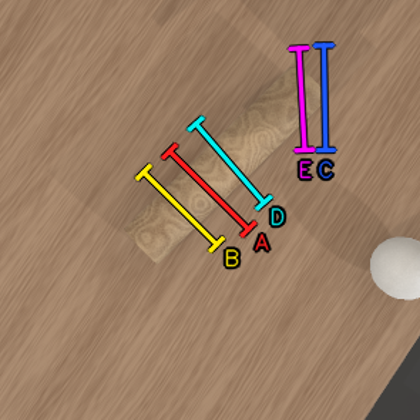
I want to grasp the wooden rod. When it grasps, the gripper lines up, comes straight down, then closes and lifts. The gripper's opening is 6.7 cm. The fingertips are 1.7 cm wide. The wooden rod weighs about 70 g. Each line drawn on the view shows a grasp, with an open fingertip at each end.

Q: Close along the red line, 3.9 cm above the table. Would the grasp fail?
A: Yes
